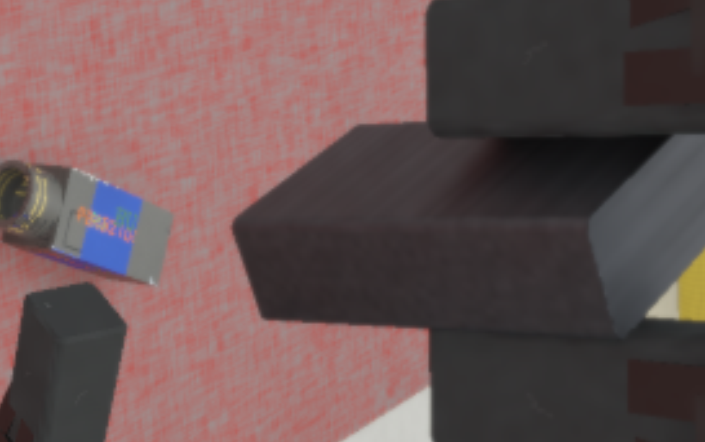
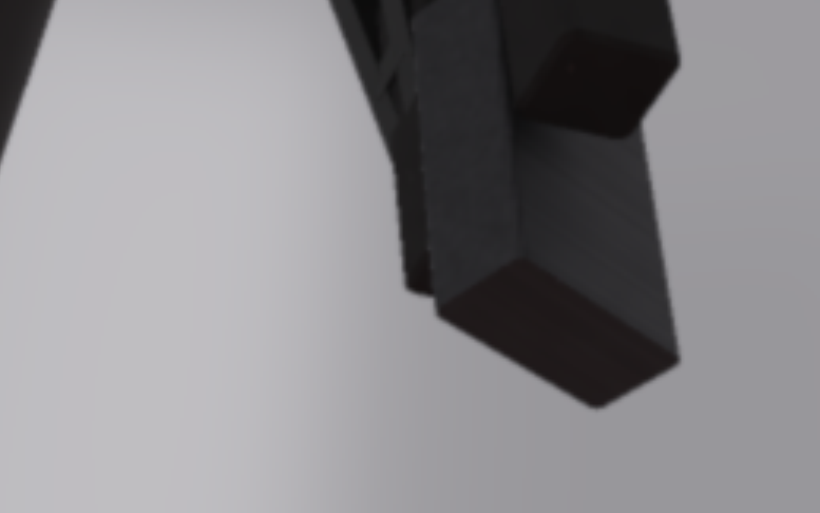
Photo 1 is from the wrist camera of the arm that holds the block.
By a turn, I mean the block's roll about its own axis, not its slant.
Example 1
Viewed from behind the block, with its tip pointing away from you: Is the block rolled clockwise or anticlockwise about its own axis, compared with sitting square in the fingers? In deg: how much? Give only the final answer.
24° anticlockwise
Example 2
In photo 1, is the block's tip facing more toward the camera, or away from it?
away
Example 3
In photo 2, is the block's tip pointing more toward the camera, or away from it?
toward
